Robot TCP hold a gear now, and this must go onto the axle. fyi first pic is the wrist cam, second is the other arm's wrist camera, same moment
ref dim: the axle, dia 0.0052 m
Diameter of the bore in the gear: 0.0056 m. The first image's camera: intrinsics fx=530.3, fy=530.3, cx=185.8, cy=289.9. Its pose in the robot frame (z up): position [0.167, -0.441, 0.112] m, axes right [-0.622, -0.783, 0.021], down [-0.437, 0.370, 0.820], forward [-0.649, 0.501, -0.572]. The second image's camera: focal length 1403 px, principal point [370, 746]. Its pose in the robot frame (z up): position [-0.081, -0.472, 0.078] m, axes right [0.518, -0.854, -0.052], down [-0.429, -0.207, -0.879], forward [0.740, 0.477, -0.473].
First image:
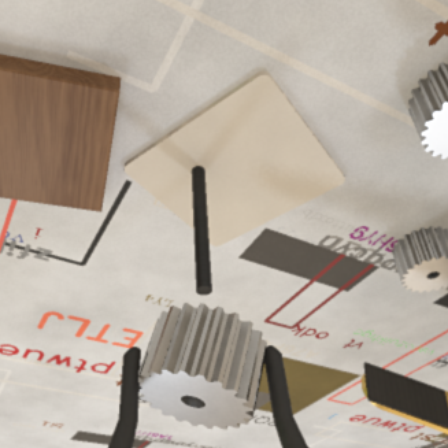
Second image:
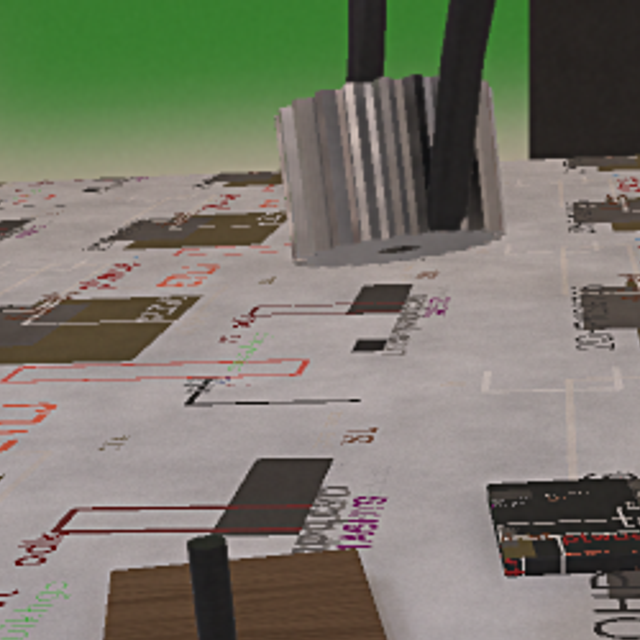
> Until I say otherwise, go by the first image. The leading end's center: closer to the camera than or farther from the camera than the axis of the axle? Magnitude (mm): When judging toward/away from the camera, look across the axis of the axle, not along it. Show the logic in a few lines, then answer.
The first image: leading end at [210, 337], axle at [204, 290]
The second image: leading end at [399, 249], axle at [206, 542]
Let g be the gap along the axis, d the offset away from the first image's camera, and s the offset to the right in the first image
s ≈ 1.2 mm
In the first image it looks 11.1 mm out along the axis: 0.82 g + 0.57 d = 11.1
In the second image it looks 27.9 mm across the axis (right is positive): -0.96 d + 0.27 s = 27.9
Solving: g = 33.5 mm, d = -28.7 mm
Answer: Closer, 28.7 mm

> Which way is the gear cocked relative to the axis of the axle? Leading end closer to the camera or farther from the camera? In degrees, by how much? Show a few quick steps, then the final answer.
Leading end at [210, 337]
10 mm back along its center line: [200, 373]
If it were straight, that would be at [213, 375]
The difference has a component of 0.8 px closer to the camera
At about 1.95 px/mm, that's 0.8 / 1.95 = 0.4 mm
Its rear end leans asin(0.4 / 10) = 2° that way, so its leading end points farther from the camera
Answer: Farther, 2°

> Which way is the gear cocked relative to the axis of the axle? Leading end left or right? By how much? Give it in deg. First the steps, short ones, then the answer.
Leading end at [210, 337]
10 mm back along its center line: [200, 373]
If it were straight, that would be at [213, 375]
The difference has a component of 12.2 px left
At about 4.42 px/mm, that's 12.2 / 4.42 = 2.8 mm
Its rear end leans asin(2.8 / 10) = 16° that way, so its leading end points right
Answer: Right, 16°
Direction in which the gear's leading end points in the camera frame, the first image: [0.26, -0.78, 0.57]
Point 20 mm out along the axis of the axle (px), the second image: [189, 388]
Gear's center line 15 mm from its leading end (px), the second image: [384, 122]
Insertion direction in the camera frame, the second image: [0.05, 0.88, 0.47]
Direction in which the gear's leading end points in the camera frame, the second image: [0.12, 0.97, 0.22]
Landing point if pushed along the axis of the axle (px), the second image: [409, 506]
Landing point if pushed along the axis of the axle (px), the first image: [205, 230]
